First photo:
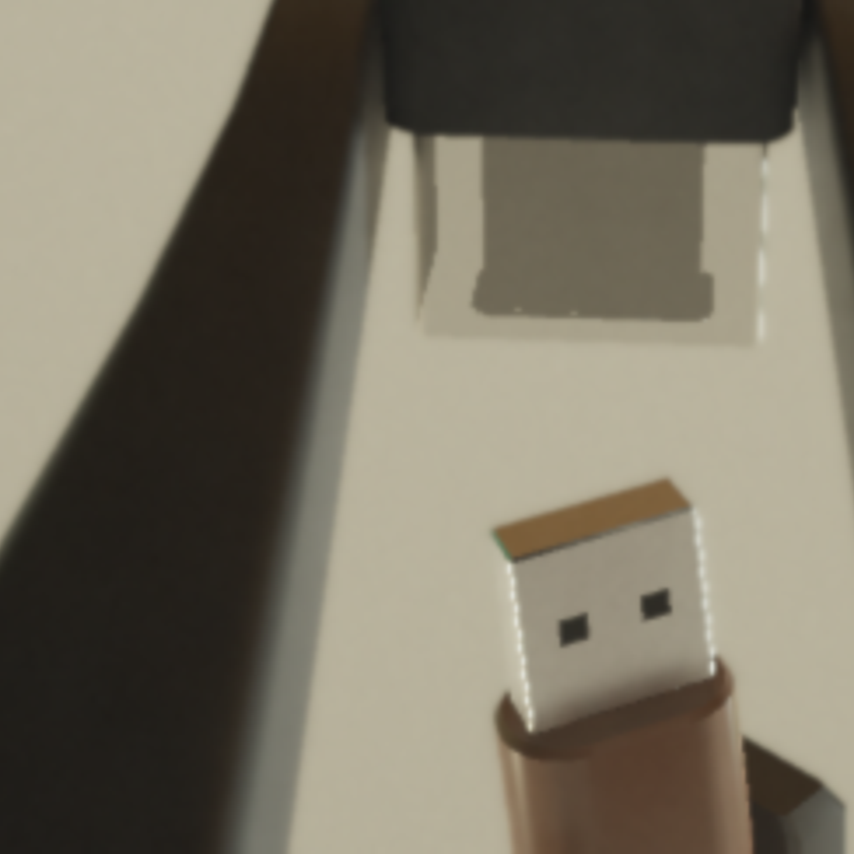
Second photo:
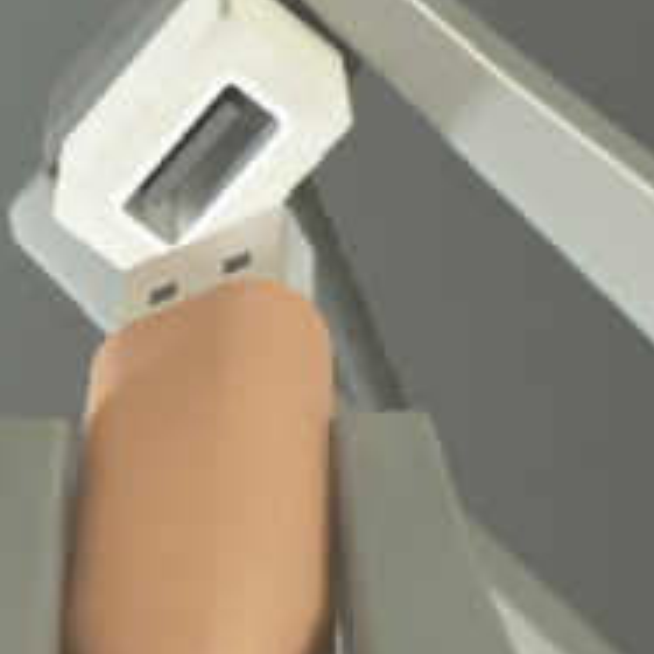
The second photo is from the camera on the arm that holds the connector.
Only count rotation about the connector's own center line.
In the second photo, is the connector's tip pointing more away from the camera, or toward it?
away
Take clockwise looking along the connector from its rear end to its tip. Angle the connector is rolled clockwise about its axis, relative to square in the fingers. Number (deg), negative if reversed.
-26
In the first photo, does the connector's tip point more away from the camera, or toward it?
toward
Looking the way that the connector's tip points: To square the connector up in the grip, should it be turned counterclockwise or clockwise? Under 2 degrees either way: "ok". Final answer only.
clockwise
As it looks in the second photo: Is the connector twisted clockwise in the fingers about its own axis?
no
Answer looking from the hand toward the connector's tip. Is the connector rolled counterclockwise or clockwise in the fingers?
counterclockwise
